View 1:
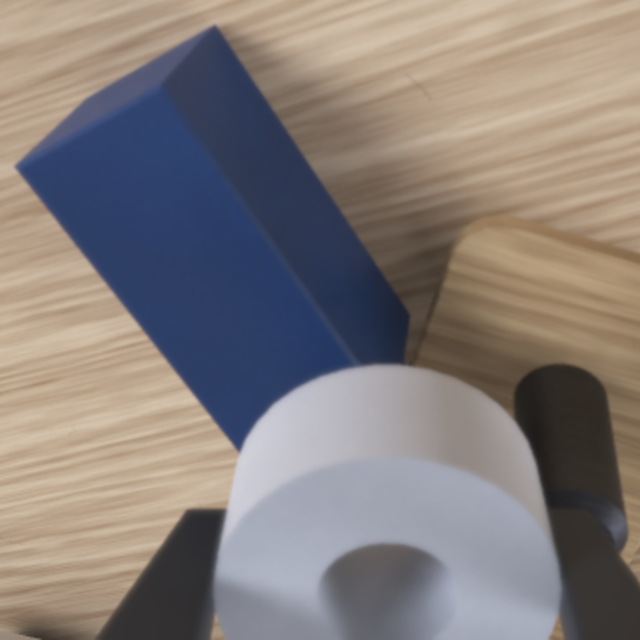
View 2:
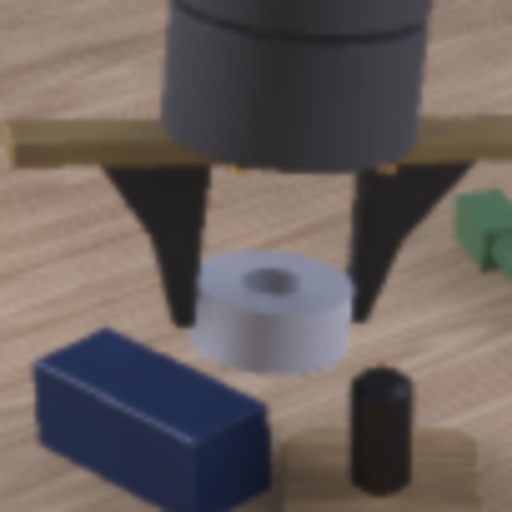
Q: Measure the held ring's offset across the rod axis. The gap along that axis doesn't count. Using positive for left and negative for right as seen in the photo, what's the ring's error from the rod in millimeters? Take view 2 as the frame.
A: +26.9 mm
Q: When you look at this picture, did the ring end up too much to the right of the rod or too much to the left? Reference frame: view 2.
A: left
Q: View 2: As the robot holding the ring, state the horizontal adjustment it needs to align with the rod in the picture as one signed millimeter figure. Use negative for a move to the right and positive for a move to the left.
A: -26.9 mm
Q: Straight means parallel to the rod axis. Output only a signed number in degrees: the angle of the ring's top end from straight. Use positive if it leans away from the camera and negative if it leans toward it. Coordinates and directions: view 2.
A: 5.2
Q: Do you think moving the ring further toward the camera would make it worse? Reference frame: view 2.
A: No
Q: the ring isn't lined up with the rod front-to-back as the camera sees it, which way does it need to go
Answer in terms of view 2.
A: forward, toward the camera
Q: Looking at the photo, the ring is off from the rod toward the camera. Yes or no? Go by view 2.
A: No
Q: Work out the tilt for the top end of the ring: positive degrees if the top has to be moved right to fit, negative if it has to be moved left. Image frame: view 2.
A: -5.7°
